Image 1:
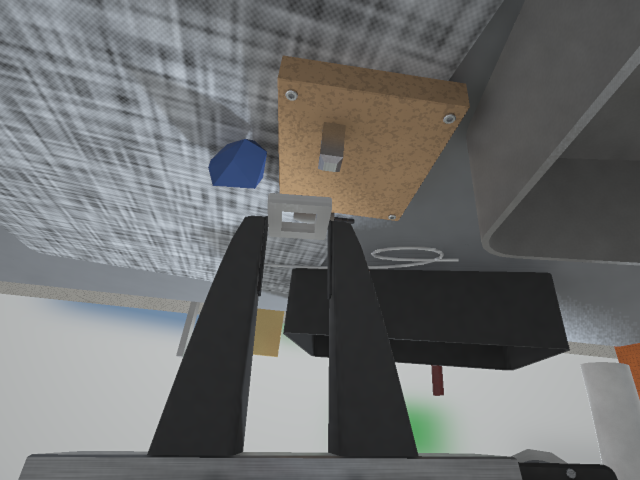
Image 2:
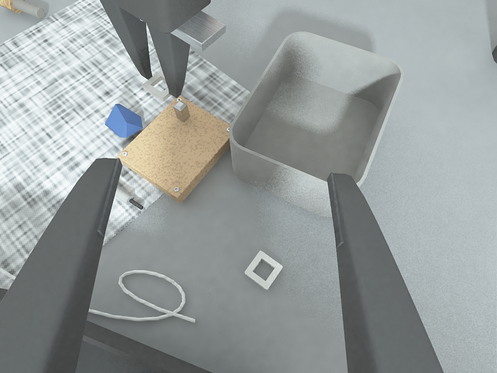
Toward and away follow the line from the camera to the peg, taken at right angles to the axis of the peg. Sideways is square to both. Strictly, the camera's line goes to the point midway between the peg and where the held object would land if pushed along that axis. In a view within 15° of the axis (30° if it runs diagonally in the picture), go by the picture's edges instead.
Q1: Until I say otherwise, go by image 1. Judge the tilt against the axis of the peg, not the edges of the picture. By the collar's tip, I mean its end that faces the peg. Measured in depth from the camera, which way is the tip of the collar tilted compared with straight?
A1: Away from the camera

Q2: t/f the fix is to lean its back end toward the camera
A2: false

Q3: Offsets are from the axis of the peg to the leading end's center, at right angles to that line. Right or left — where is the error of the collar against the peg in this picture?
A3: Left

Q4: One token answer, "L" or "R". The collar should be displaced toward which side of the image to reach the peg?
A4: R

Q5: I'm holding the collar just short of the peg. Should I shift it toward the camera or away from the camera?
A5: I should shift it toward the camera.

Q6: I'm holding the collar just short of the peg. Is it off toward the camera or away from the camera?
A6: It's off away from the camera.

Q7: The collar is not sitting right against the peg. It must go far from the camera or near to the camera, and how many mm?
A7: Near to the camera, by 5.1 mm.

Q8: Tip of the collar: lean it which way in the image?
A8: Right
